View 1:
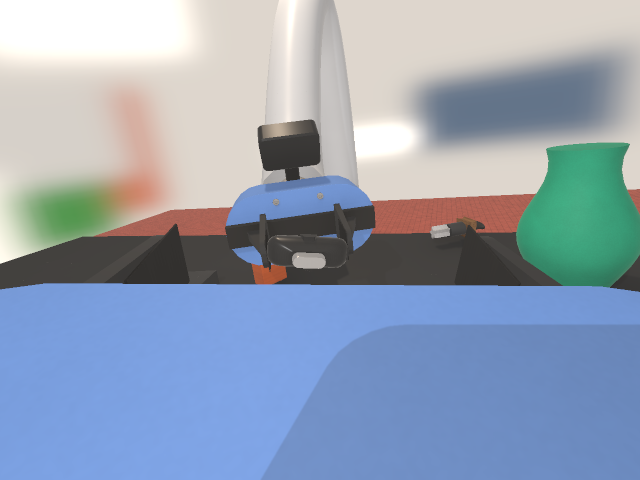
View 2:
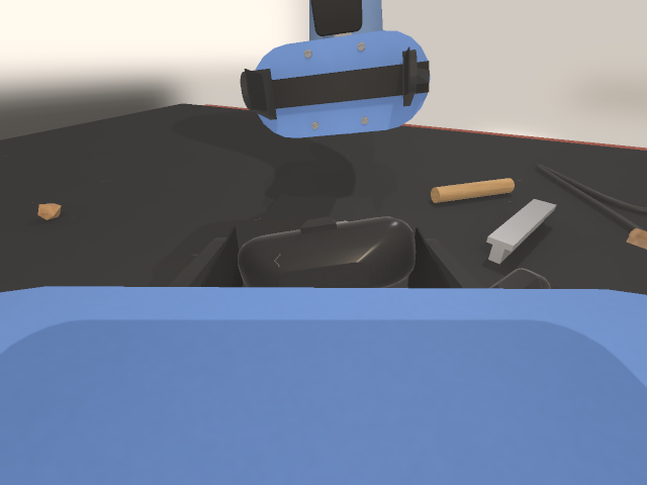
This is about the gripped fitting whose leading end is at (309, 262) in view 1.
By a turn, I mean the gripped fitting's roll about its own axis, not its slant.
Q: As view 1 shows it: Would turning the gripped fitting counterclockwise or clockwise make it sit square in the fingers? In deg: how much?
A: 11° counterclockwise

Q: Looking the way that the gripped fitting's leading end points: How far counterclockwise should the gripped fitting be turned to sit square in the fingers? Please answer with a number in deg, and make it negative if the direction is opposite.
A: -11
